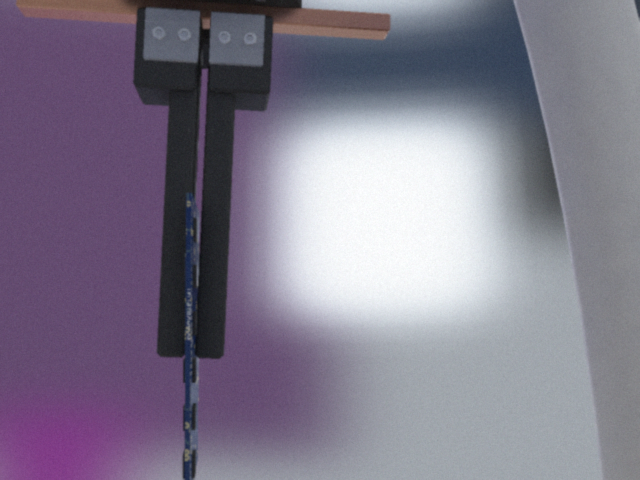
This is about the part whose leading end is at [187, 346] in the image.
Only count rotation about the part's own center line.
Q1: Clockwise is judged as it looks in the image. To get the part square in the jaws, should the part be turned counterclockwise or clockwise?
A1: clockwise
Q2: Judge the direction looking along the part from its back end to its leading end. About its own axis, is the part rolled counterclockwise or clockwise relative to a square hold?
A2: clockwise
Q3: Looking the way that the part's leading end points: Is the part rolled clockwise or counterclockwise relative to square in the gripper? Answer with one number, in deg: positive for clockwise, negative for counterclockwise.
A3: 2
